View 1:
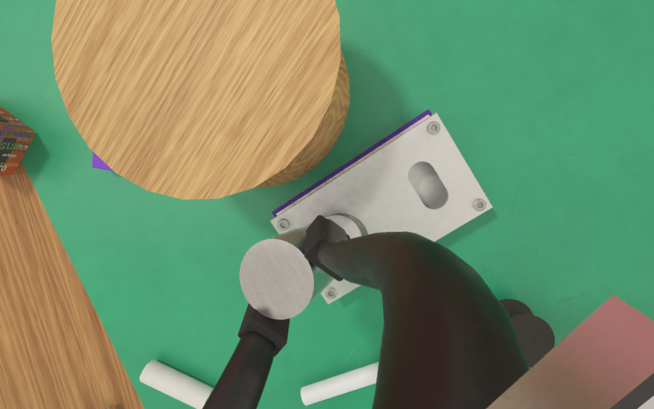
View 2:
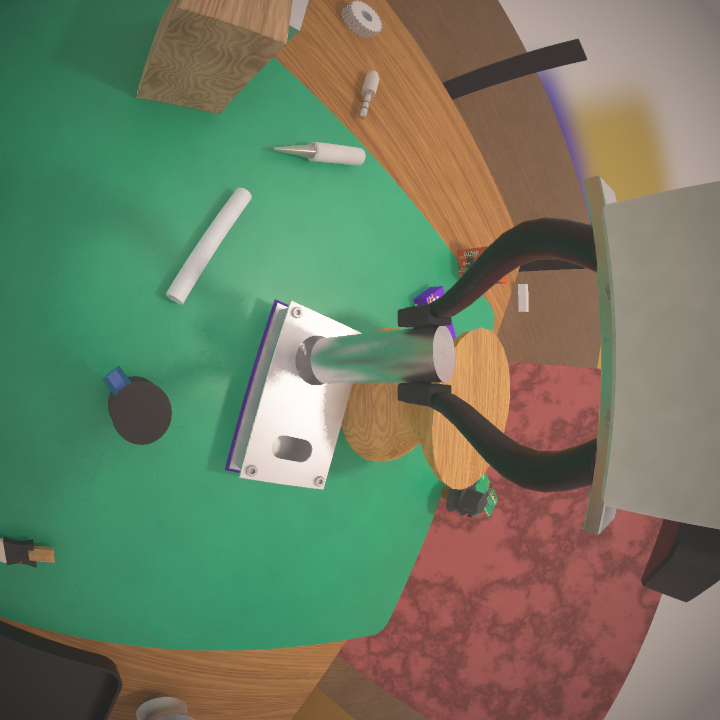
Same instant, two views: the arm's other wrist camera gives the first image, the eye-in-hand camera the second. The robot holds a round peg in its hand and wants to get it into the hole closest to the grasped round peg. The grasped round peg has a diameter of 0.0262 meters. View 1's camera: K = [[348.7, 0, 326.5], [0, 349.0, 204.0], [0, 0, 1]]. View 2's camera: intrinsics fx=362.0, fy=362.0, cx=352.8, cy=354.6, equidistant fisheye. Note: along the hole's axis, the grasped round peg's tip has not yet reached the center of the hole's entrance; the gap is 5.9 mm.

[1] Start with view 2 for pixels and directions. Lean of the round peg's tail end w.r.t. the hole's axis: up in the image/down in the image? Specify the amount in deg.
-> up, 6°
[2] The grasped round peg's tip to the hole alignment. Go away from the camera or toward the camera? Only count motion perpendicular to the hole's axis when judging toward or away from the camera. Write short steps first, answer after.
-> View 2: leading end at (326, 360), hole at (317, 360)
View 1: leading end at (337, 240), hole at (341, 239)
Let g be the gap along the axis, d the offset away from view 2's camera, and s the offset downward in view 2
s ≈ -0.3 mm
In view 2 it looks 5.1 mm out along the axis: 0.53 g + 0.85 d = 5.1
In view 1 it looks 0.4 mm out along the axis: 0.29 g - 0.62 d - 0.73 s = 0.4
Solving: g = 5.8 mm, d = 2.4 mm
So: toward
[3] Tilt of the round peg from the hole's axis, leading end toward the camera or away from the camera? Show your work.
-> Leading end at (326, 360)
50 mm back along its center line: (403, 356)
If it were straight, that would be at (386, 364)
The difference has a component of 19.6 px away from the camera
At about 1.52 px/mm, that's 19.6 / 1.52 = 12.9 mm
Its tail end leans asin(12.9 / 50) = 15° that way, so its leading end points toward the camera
So: toward
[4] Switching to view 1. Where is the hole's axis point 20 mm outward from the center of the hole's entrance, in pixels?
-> (340, 252)
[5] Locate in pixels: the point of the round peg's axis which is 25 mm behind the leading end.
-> (321, 250)
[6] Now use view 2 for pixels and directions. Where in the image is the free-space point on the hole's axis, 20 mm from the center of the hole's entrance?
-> (337, 362)
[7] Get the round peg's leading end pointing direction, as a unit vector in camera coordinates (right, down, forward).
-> [-0.79, 0.05, 0.61]
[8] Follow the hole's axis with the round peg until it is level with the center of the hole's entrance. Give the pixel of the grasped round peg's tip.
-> (321, 360)
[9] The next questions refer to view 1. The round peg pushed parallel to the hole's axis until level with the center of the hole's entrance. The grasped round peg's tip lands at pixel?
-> (337, 237)
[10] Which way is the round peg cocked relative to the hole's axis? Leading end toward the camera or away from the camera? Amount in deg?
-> away, 5°
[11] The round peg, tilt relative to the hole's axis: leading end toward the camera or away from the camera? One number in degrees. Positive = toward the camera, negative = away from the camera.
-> -5
